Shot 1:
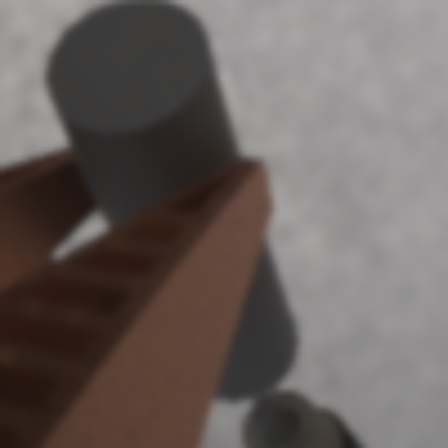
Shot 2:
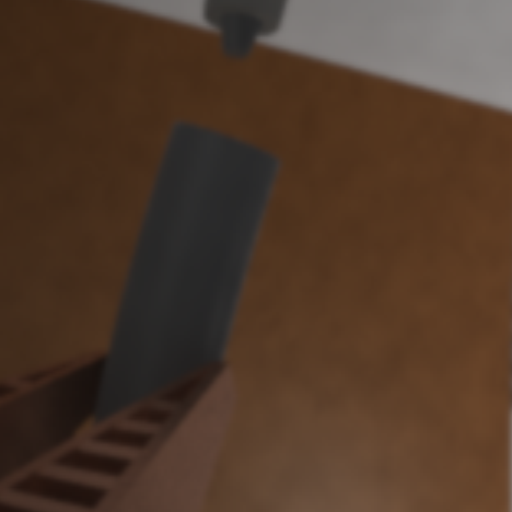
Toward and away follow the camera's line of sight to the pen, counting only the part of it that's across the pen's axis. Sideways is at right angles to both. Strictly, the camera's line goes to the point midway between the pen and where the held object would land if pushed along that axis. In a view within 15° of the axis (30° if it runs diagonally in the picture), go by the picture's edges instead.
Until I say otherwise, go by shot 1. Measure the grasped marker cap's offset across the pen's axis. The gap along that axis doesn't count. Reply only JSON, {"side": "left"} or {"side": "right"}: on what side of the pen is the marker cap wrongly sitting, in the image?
{"side": "right"}
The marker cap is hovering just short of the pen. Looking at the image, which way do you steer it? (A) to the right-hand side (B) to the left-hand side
B
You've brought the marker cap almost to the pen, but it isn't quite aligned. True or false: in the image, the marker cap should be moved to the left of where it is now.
True
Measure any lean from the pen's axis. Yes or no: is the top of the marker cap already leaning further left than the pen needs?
no
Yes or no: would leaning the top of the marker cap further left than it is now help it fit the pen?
yes
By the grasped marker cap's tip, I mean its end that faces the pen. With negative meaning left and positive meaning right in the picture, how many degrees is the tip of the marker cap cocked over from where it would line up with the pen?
-7.8°
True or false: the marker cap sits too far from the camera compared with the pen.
True
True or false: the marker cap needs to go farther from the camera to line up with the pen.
False
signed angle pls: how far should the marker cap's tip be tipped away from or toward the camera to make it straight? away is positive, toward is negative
-12.2°
